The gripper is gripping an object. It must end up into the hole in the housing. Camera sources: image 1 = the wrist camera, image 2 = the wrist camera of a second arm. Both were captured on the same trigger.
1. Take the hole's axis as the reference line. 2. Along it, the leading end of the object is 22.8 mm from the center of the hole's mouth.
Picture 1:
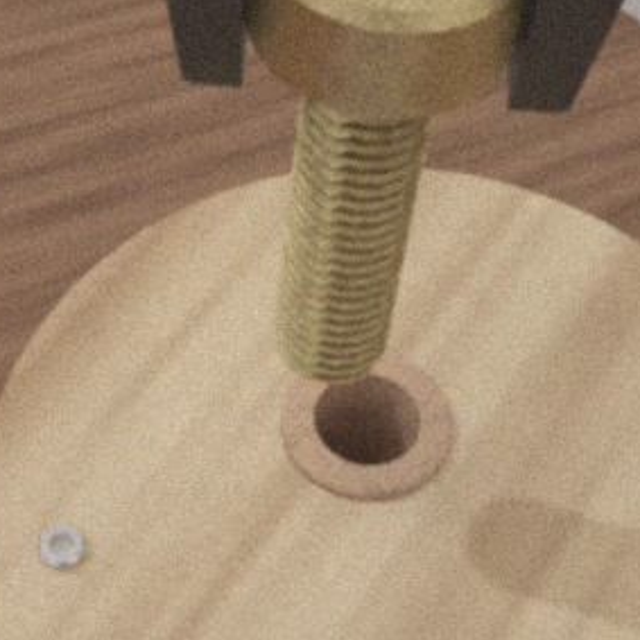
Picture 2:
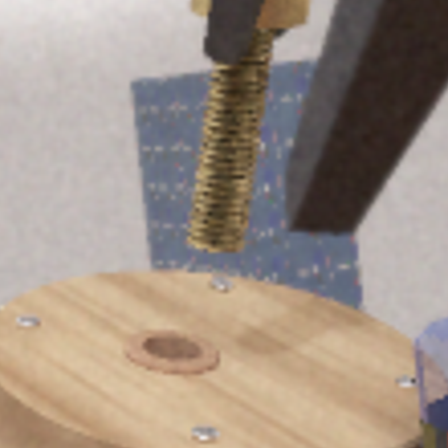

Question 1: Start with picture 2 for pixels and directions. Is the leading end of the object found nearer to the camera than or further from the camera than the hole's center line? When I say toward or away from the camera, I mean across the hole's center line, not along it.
nearer
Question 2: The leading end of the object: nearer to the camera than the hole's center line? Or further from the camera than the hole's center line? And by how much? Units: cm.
nearer, 0.7 cm
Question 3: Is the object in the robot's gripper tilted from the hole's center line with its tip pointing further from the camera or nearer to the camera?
nearer
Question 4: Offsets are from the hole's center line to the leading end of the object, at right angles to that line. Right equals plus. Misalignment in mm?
5 mm
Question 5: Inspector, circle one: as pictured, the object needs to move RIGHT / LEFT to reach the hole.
Left
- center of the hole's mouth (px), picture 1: (367, 418)
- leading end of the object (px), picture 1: (330, 339)
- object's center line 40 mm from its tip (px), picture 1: (381, 12)
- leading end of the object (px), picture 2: (215, 244)
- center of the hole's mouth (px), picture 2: (172, 347)
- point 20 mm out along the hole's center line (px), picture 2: (185, 242)
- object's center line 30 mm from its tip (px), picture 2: (240, 71)
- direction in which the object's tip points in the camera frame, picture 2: [-0.07, 0.93, 0.36]
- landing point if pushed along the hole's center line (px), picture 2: (199, 366)
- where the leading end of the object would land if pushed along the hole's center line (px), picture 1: (315, 474)
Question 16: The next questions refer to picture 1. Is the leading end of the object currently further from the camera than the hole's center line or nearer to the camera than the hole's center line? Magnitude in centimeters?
nearer, 0.7 cm
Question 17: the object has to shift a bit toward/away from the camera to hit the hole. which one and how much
away, 7 mm
